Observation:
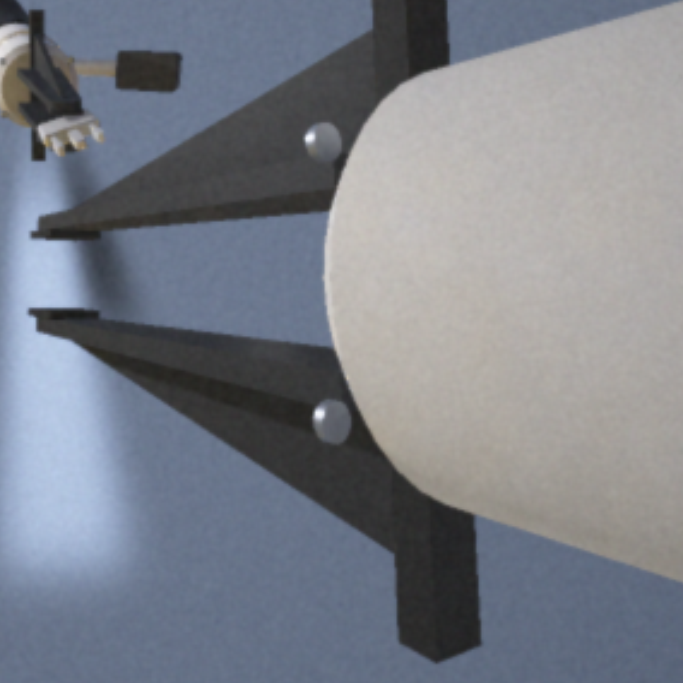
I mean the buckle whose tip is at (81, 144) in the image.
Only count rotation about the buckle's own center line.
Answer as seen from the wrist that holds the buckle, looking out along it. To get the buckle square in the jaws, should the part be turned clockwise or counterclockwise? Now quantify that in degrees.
17 deg counterclockwise

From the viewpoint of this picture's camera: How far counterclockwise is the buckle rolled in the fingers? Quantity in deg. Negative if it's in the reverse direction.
17

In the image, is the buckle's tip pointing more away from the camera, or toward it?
Toward
